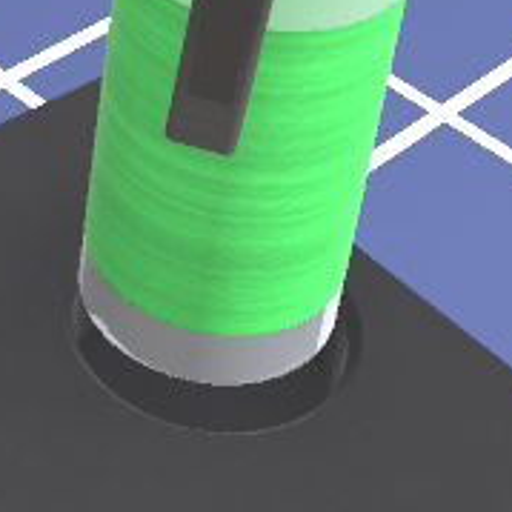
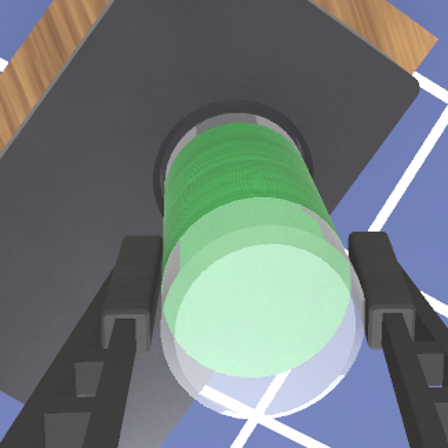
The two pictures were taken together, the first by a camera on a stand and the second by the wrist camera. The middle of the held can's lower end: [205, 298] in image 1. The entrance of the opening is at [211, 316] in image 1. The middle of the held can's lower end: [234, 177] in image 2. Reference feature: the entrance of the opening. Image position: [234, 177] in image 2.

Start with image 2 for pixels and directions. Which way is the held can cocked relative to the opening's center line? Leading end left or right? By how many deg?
0.0°
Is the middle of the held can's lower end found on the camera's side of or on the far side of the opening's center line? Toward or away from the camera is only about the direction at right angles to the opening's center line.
camera's side
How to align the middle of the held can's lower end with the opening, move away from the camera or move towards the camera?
away
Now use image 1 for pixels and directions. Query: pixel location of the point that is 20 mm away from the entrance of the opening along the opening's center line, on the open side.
[233, 188]
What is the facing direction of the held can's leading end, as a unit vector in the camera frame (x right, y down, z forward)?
[-0.08, 0.85, 0.51]
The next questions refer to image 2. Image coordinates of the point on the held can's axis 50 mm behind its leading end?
[257, 285]
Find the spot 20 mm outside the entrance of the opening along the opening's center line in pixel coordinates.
[241, 212]
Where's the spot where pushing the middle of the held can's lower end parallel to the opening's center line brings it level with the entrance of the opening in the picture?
[234, 173]
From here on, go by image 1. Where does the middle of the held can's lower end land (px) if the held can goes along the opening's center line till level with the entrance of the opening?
[202, 314]
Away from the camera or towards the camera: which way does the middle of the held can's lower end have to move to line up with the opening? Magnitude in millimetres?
0.0 mm
